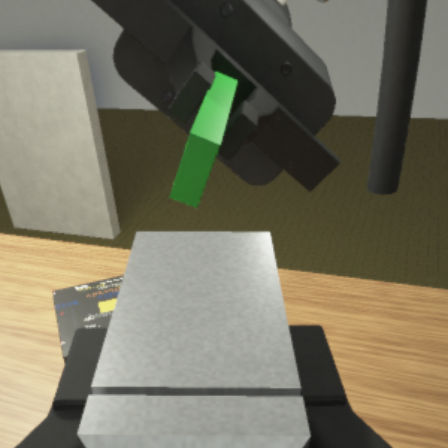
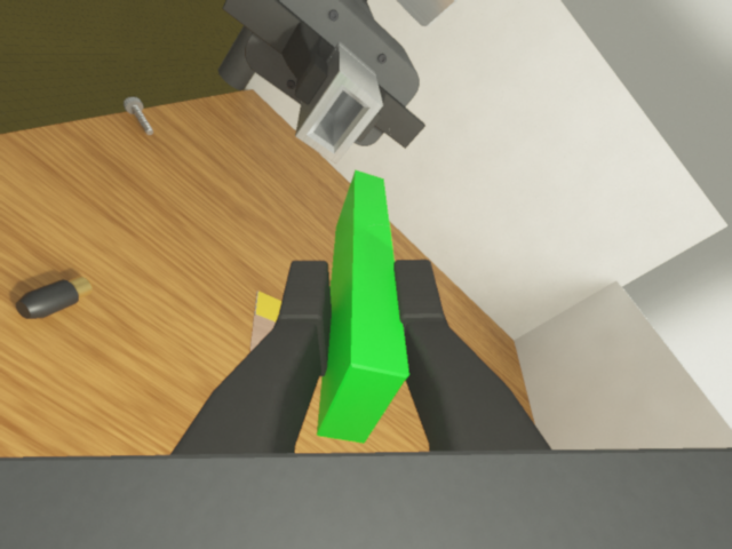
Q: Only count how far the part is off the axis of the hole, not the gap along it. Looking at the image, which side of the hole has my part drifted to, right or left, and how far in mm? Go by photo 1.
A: Left, 5 mm
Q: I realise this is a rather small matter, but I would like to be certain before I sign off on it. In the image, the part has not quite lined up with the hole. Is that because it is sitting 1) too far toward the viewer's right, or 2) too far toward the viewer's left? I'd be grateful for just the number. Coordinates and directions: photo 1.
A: 2
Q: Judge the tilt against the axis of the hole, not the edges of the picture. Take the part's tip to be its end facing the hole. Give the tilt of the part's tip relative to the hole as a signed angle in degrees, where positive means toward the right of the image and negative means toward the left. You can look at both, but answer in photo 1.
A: -6°
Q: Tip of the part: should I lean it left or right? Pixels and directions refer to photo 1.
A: Right.
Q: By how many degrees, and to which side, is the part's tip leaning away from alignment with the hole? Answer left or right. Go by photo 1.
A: 6 degrees, left
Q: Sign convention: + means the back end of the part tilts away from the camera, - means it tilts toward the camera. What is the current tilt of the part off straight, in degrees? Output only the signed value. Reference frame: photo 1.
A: -4
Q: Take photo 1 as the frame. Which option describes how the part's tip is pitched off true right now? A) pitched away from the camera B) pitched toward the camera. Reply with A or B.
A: A
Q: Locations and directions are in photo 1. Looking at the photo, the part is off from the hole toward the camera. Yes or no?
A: Yes
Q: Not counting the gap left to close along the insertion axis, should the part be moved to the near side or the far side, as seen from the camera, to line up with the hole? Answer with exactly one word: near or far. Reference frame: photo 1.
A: far
